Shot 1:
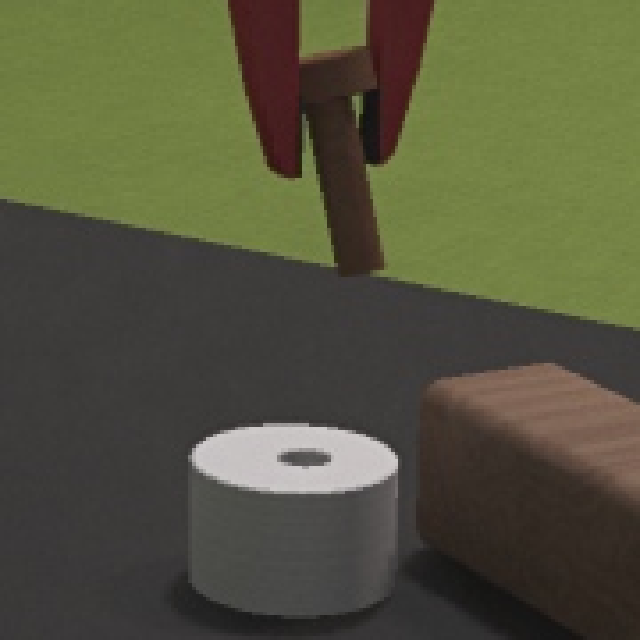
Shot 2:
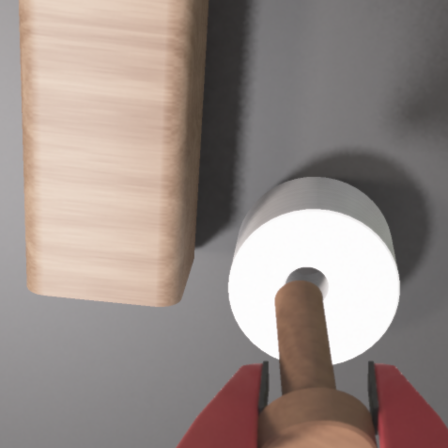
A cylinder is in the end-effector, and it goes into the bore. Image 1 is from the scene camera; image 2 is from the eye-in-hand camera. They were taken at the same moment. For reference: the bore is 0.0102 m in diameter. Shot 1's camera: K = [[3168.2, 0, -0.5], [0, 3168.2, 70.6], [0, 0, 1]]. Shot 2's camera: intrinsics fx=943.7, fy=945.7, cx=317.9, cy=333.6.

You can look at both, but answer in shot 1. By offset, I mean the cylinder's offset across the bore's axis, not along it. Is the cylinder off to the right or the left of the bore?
It's off to the right.
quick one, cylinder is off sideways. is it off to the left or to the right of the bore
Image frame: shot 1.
to the right
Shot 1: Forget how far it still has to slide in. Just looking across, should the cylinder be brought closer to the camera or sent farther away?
farther away
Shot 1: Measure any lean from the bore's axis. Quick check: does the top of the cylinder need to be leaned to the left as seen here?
No.
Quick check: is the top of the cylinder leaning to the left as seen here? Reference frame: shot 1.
Yes.
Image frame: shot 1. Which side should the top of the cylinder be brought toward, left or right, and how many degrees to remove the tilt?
Right, 12°
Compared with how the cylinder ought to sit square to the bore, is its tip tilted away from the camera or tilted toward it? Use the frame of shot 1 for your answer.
Toward it
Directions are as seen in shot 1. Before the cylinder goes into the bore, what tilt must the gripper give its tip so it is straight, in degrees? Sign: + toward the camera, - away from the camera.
-8°
